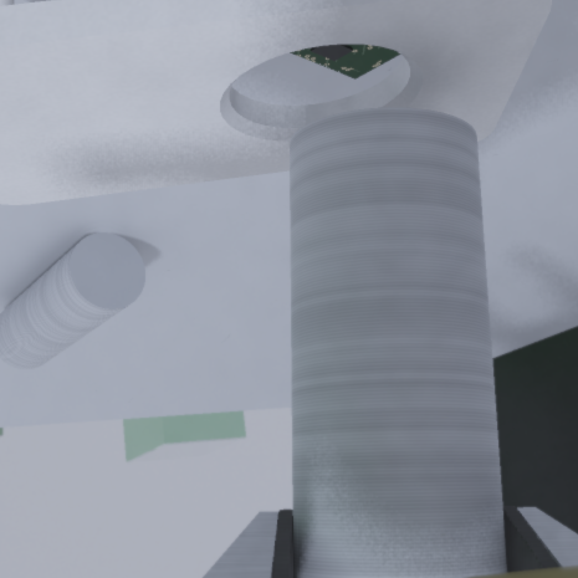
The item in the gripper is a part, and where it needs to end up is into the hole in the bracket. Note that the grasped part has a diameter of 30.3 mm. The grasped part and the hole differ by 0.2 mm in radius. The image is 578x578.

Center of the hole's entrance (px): [321, 97]
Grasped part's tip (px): [382, 143]
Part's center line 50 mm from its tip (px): [395, 462]
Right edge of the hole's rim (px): [412, 80]
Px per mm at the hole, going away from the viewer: 2.7
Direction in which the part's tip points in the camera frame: [-0.01, -0.96, 0.28]
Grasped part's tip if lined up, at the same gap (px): [331, 153]
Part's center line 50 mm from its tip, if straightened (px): [441, 457]
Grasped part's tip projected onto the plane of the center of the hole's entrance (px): [372, 87]
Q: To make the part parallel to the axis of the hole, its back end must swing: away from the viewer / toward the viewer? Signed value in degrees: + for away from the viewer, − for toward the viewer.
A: -3
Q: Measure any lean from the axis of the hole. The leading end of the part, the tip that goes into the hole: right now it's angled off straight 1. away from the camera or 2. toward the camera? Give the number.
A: 2
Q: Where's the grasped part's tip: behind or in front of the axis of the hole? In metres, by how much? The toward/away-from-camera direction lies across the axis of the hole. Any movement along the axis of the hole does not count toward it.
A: In front, 0.0003 m
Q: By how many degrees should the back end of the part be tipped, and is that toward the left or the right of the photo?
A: 8°, toward the right.
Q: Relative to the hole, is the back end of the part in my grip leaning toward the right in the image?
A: No
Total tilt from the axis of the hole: 8 deg
